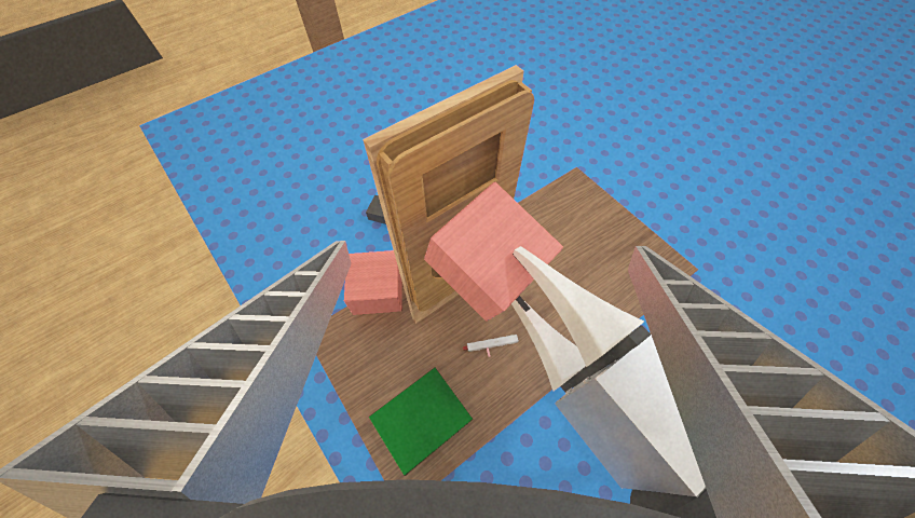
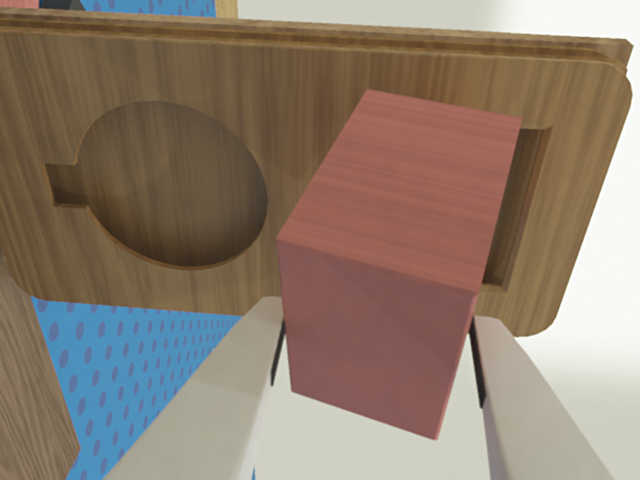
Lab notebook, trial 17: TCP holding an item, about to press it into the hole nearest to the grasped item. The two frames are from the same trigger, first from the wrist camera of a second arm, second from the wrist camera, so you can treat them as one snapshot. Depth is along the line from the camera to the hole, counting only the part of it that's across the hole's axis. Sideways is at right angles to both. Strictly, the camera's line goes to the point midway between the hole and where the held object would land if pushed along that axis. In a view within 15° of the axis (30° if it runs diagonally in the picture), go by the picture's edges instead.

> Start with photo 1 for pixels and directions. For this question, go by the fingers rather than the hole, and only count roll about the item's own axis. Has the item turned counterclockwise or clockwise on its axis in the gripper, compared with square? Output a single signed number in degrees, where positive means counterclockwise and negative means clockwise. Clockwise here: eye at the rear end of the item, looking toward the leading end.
2
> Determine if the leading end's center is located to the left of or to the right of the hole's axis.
left
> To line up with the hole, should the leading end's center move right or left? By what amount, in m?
right, 0.0236 m
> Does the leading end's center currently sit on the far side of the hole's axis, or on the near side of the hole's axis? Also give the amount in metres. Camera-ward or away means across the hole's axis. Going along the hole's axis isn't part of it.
far side, 0.0025 m
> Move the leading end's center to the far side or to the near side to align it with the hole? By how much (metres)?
near side, 0.0025 m
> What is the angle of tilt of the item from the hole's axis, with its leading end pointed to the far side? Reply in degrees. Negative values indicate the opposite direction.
-19
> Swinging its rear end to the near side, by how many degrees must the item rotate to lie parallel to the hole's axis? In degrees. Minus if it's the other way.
19
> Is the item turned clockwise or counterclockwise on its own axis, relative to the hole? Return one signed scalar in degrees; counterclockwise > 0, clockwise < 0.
0
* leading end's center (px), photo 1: (457, 221)
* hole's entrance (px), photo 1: (464, 178)
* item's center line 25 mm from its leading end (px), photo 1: (483, 246)
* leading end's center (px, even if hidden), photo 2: (429, 188)
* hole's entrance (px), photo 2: (455, 212)
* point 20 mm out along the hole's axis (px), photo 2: (461, 246)
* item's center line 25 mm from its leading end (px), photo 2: (407, 244)
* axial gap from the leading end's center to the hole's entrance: 0.0192 m
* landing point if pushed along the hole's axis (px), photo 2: (425, 158)
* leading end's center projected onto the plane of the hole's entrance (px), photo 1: (441, 203)
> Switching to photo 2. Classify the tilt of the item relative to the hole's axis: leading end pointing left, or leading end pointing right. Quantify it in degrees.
right, 18 degrees
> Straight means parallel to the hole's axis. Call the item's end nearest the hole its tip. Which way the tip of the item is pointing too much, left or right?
It points too much to the right.
